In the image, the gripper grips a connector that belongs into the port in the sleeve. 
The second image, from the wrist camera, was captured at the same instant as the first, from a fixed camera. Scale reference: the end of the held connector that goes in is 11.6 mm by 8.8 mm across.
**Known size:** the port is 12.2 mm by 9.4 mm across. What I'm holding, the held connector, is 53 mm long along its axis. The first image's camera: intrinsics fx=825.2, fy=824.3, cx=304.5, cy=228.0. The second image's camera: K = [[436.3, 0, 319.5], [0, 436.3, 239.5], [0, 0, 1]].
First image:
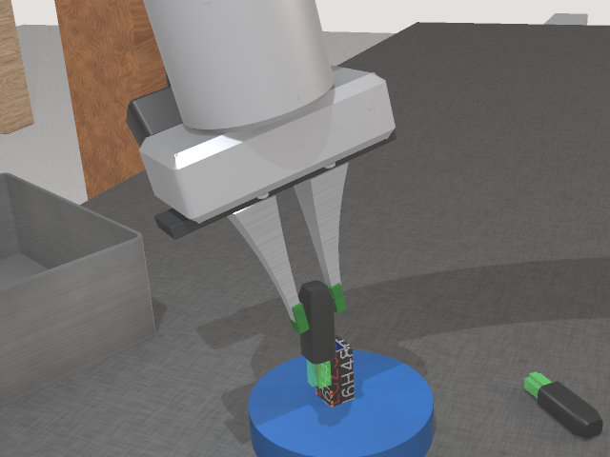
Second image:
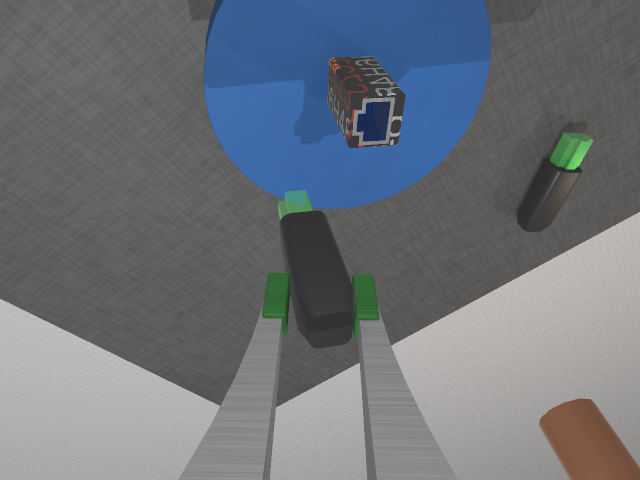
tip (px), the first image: (319, 382)
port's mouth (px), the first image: (332, 345)
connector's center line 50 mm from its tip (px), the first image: (315, 291)
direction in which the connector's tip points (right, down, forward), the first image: [0.05, 0.94, 0.35]
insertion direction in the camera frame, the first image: [0.05, 0.92, 0.39]
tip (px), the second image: (295, 205)
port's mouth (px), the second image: (376, 122)
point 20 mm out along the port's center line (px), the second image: (397, 155)
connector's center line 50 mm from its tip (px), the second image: (328, 320)
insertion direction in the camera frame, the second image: [-0.18, -0.64, 0.75]
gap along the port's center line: 0 mm
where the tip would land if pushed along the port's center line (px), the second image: (295, 204)
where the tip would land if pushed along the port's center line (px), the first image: (319, 382)

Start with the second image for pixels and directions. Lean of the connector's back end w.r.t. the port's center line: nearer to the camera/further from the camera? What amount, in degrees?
nearer, 2 degrees

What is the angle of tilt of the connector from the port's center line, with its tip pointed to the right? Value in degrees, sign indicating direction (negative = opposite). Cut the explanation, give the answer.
-2

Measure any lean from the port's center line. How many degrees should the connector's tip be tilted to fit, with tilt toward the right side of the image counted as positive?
2°

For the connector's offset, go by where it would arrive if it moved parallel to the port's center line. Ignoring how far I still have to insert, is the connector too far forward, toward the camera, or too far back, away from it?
It's too far back.

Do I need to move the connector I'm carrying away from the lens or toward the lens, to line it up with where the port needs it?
I need to move it toward the lens.
